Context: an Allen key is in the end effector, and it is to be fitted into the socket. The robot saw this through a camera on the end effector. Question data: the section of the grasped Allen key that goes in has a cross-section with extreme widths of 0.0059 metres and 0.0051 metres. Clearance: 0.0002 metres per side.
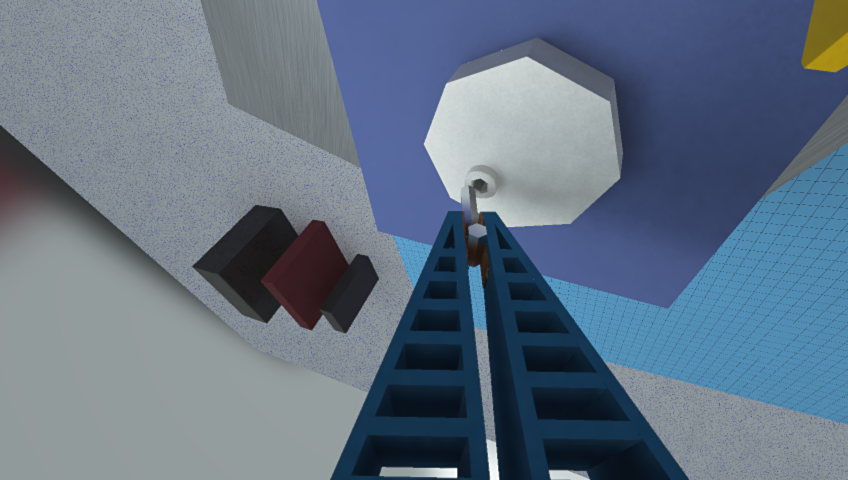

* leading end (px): (467, 190)
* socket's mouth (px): (479, 186)
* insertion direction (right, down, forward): [0.39, -0.71, 0.59]
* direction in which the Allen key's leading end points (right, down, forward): [0.01, -0.74, 0.67]
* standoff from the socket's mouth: 1.0 mm
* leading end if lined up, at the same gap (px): (479, 187)
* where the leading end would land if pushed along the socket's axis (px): (468, 188)
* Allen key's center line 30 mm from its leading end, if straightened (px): (437, 249)
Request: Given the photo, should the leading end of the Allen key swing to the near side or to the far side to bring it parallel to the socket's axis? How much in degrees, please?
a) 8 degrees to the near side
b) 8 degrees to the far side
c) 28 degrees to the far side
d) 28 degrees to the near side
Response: a
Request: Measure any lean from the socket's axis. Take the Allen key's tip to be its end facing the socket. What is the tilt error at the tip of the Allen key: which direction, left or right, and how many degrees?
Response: Left, 20°
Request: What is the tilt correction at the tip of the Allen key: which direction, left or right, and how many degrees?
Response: Right, 20°
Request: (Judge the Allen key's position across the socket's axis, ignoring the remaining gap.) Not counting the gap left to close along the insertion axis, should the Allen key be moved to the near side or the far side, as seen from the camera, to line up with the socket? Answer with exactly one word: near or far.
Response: near
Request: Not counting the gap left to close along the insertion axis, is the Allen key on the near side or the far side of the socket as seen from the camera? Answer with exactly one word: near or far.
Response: far
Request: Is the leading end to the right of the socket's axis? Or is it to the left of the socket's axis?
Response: left
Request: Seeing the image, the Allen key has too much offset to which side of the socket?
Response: The left
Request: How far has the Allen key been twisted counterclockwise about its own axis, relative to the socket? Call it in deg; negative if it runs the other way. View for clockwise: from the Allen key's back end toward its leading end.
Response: -5
